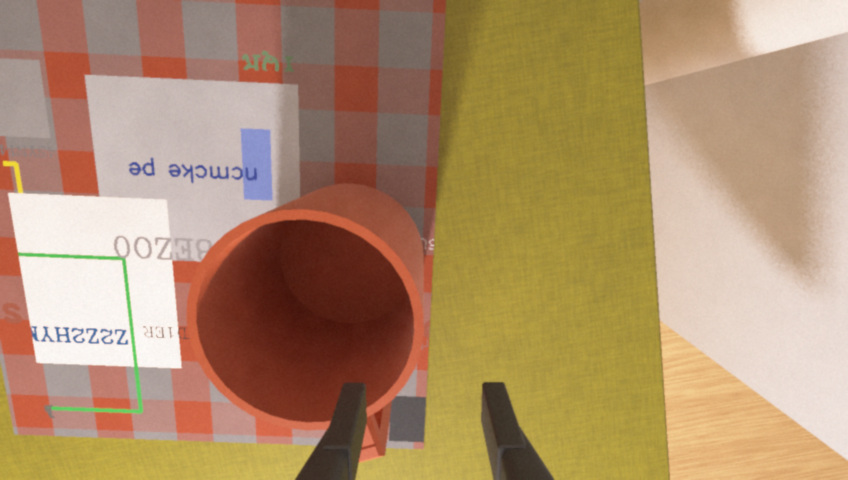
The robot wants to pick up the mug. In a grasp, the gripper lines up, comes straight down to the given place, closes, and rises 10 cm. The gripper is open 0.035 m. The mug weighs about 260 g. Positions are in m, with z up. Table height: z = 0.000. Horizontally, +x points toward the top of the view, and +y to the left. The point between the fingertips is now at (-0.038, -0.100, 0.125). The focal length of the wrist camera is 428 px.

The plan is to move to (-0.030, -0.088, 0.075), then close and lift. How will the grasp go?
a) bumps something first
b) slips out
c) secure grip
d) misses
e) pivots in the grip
c
